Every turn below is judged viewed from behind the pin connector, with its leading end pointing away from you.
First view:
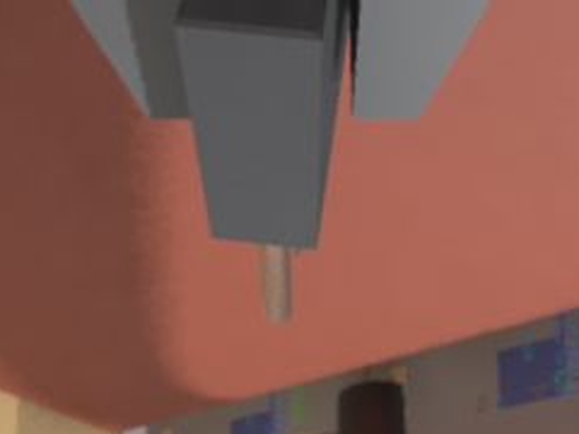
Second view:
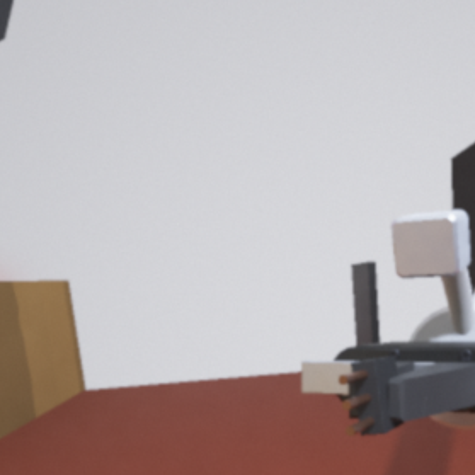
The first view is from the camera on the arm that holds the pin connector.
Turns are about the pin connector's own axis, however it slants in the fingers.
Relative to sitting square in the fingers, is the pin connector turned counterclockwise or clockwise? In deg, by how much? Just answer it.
Clockwise, 7°

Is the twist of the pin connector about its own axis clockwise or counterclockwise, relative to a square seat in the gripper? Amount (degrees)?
Clockwise, 7°

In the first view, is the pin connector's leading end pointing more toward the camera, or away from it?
Away
